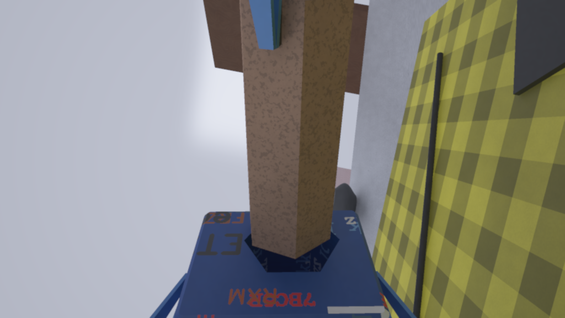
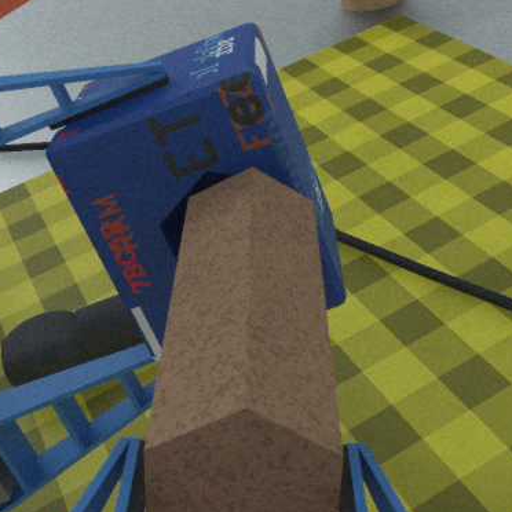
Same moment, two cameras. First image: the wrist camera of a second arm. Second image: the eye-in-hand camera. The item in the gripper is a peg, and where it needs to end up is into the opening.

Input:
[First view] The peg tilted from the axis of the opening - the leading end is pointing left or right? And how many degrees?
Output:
1° left
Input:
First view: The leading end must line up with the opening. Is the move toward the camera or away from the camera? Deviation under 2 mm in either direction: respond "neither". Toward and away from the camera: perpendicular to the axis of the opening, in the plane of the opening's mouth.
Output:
Toward
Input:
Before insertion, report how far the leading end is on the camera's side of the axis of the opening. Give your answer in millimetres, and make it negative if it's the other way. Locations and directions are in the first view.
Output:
-4.7
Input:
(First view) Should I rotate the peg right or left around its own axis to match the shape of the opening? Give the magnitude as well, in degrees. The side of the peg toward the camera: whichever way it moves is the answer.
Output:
23° right
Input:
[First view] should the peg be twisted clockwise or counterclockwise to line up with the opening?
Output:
counterclockwise
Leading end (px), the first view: [288, 226]
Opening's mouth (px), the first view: [291, 239]
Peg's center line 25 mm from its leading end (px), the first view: [289, 176]
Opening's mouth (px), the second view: [235, 236]
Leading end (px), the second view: [250, 231]
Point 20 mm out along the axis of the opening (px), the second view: [232, 276]
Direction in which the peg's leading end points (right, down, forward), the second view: [0.00, -0.43, 0.90]
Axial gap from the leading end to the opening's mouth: 2.8 mm
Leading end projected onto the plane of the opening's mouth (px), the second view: [250, 225]
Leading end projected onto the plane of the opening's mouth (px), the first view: [288, 232]
